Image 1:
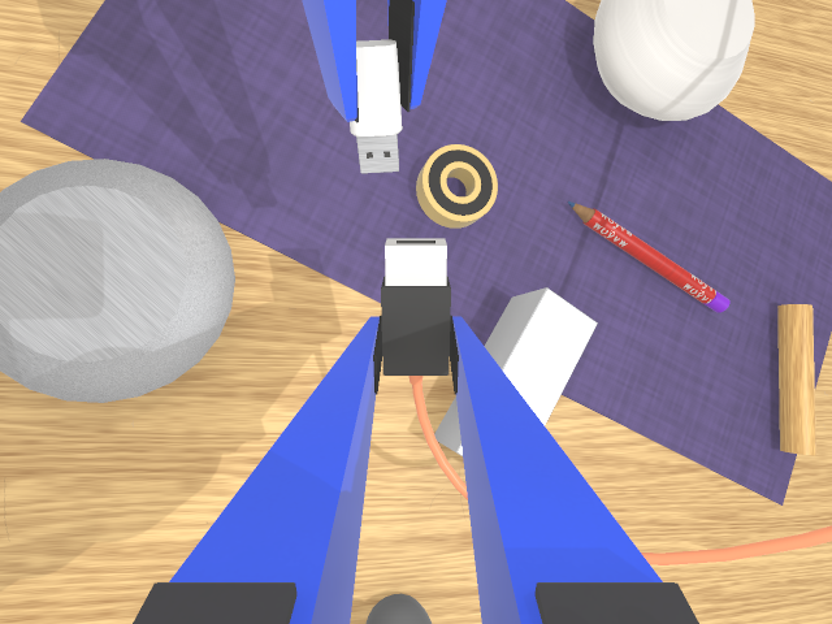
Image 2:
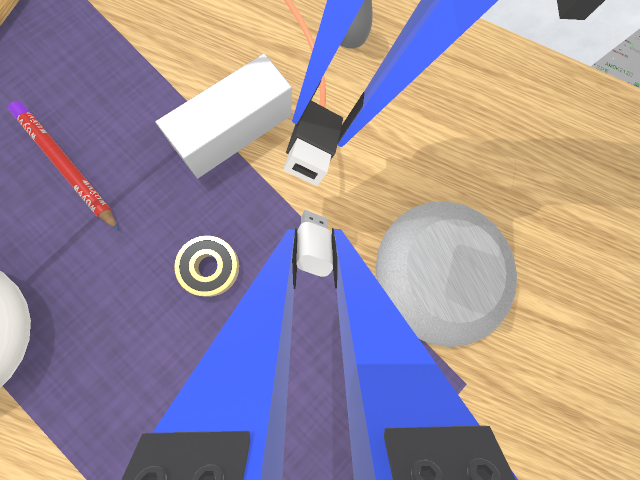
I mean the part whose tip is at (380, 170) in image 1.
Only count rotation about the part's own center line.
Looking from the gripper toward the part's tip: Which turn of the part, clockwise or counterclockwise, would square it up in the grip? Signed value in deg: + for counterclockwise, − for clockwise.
26.1
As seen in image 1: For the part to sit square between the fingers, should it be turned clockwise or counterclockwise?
Counterclockwise
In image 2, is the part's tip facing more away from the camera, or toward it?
Away
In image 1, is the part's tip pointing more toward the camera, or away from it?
Away
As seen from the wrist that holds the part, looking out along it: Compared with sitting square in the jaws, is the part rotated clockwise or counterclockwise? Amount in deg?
26.1° clockwise
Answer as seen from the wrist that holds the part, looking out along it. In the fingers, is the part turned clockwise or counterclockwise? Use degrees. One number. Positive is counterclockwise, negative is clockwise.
-26.1
